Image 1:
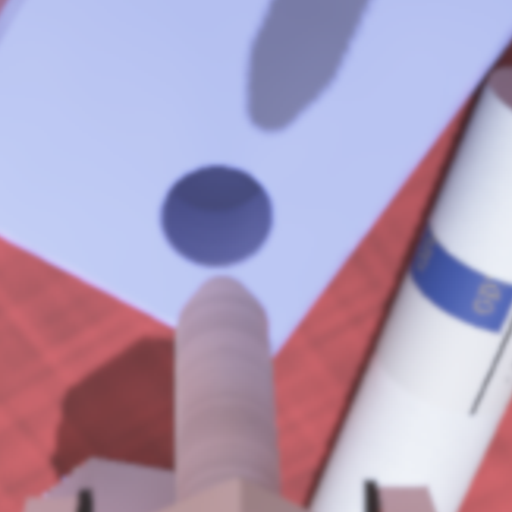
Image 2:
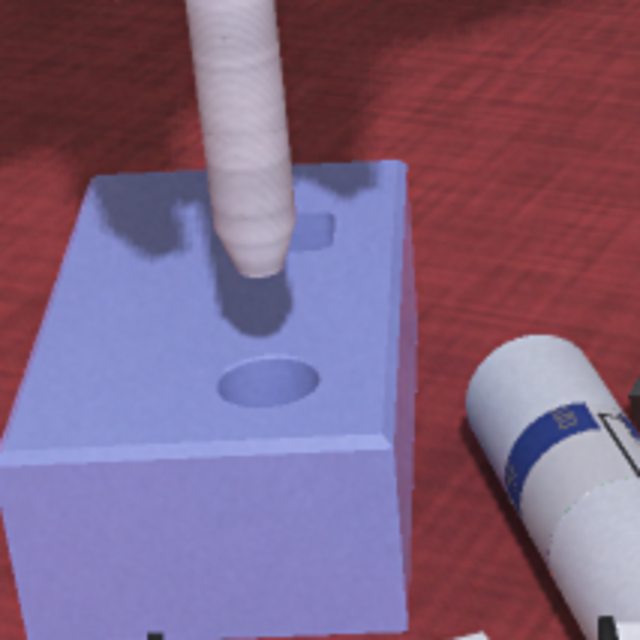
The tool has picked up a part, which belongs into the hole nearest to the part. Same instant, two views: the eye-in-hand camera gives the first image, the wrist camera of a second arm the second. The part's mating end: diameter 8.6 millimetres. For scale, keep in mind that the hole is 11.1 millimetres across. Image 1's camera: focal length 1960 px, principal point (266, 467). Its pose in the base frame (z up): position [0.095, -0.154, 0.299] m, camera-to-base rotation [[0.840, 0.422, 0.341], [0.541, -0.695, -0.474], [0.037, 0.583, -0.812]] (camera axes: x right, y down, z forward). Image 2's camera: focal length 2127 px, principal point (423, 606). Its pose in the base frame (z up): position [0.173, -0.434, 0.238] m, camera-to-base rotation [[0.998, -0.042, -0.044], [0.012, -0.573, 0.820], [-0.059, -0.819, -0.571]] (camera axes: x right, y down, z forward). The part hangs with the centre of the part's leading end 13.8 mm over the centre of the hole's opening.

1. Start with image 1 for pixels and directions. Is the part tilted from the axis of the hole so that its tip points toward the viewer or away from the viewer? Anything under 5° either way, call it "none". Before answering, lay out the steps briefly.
Tip at (221, 297)
30 mm back along its center line: (228, 488)
If it were straight, that would be at (228, 488)
The difference has a component of 0.0 px away from the viewer
At about 10.03 px/mm, that's 0.0 / 10.03 = 0.0 mm
Its tail end leans asin(0.0 / 30) = 0° that way
=> none

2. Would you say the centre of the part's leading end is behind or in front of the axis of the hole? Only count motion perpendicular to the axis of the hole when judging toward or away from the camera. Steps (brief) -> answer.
Image 1: tip at (221, 297), hole at (217, 216)
Image 2: tip at (260, 266), hole at (268, 380)
Let g be the gap along the axis, d the offset away from image 1's camera, and s the offset to the right in image 1
s ≈ 0.1 mm
In image 1 it looks 7.4 mm out along the axis: 0.48 g + 0.88 d = 7.4
In image 2 it looks 11.8 mm out along the axis: 0.88 g - 0.43 d + 0.21 s = 11.8
Solving: g = 13.8 mm, d = 0.9 mm
=> behind
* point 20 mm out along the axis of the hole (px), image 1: (221, 323)
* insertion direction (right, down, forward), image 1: [-0.04, -0.58, 0.81]
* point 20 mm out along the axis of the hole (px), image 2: (248, 209)
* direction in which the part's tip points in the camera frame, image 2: [0.06, 0.82, 0.57]
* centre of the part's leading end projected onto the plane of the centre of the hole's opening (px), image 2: (273, 383)
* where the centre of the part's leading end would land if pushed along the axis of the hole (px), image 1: (219, 225)
